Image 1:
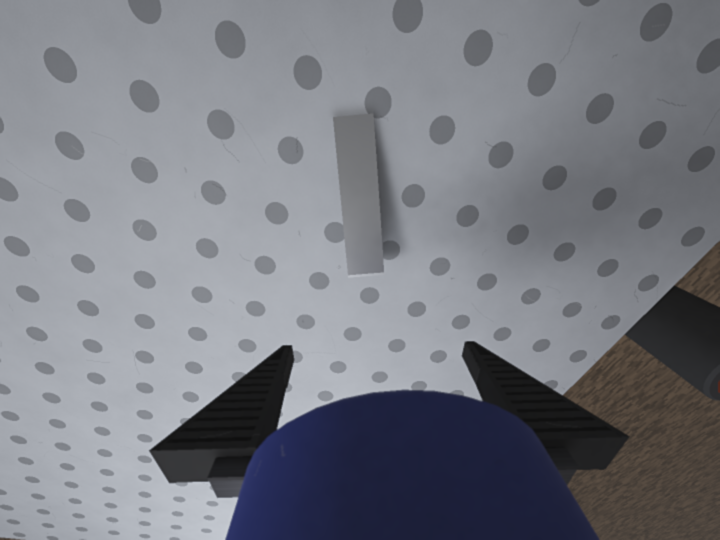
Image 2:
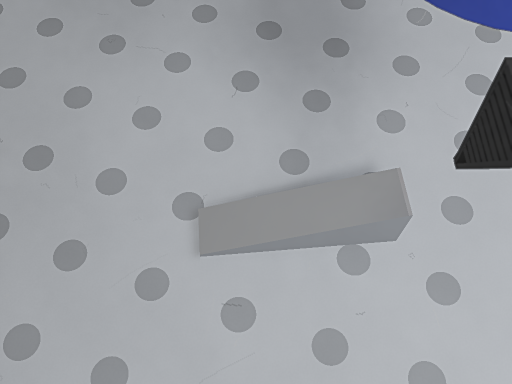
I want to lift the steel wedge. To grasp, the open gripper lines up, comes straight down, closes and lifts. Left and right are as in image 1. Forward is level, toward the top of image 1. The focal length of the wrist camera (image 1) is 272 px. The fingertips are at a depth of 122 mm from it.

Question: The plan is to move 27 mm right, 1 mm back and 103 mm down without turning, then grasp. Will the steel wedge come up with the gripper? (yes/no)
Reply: no

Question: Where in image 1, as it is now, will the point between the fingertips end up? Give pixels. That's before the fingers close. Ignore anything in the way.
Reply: (401, 256)

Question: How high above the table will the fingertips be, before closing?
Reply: 21 mm
